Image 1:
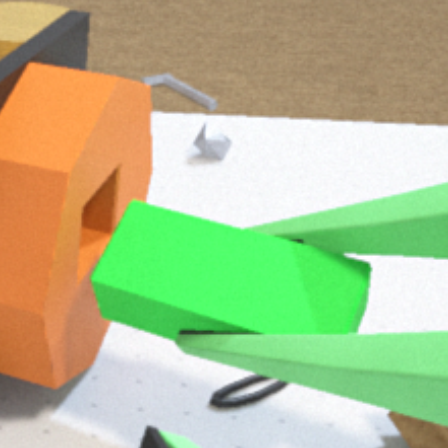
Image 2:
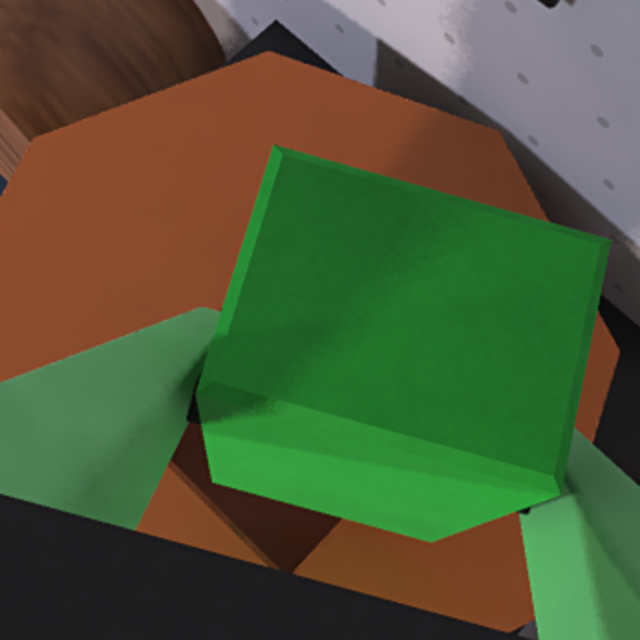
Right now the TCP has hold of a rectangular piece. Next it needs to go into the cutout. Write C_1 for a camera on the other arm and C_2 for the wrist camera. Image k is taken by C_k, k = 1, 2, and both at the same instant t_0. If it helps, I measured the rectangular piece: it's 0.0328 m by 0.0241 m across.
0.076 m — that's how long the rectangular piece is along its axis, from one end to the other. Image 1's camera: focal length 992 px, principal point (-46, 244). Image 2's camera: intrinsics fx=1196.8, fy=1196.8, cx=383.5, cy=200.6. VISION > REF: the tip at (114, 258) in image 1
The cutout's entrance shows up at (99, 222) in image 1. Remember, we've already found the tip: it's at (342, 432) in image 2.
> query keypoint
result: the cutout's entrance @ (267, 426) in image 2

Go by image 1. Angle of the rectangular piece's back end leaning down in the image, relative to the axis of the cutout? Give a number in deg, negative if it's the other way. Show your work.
Tip at (114, 258)
50 mm back along its center line: (264, 302)
If it were straight, that would be at (268, 295)
The difference has a component of 8.4 px down in the image
At about 3.25 px/mm, that's 8.4 / 3.25 = 2.6 mm
Its back end leans asin(2.6 / 50) = 3° that way, so its tip points up in the image
Answer: 3
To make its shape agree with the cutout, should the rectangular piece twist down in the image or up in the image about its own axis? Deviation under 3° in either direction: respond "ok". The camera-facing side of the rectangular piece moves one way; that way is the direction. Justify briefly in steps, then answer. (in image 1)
Across its tip, its midline runs from (94, 295) to (132, 222)
Matched to the cutout, that would run from (93, 278) to (133, 239)
So it's rolled about 29° down in the image
Answer: Up
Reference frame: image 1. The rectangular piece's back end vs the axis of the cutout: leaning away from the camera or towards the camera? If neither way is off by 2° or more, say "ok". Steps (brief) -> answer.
If it were straight, the rectangular piece would be seen about 76° from end-on
It's seen about 71° from end-on
Its back end leans 76 - 71 = 5° towards the camera, so its tip points away from the camera
Answer: Towards
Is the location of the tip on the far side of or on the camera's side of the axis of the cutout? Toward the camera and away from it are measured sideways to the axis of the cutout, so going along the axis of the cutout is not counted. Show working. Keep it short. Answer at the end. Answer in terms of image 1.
Image 1: tip at (114, 258), cutout at (99, 222)
Image 2: tip at (342, 432), cutout at (267, 426)
Let g be the gap along the axis, d the offset away from image 1's camera, and s the offset downward in image 1
s ≈ 10.5 mm
In image 1 it looks 7.3 mm out along the axis: 0.97 g + 0.26 d = 7.3
In image 2 it looks -3.6 mm out along the axis: 0.22 g + 0.97 d + 0.03 s = -3.6
Solving: g = 9.2 mm, d = -6.1 mm
Answer: Camera's side
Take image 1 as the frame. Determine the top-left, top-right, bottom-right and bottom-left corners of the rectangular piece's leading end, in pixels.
(128, 203), (136, 240), (99, 312), (89, 277)
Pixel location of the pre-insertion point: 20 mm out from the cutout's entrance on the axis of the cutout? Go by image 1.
(157, 235)
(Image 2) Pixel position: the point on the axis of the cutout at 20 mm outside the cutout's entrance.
(260, 395)
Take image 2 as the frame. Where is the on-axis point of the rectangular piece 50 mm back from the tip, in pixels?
(380, 367)
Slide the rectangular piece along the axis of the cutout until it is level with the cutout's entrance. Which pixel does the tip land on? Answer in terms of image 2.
(342, 445)
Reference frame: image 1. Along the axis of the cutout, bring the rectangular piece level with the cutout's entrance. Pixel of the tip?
(87, 251)
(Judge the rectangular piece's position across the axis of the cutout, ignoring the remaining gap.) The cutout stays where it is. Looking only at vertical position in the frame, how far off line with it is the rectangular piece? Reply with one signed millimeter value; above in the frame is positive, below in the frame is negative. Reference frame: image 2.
-2.9 mm
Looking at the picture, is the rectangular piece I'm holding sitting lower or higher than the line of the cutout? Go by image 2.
lower
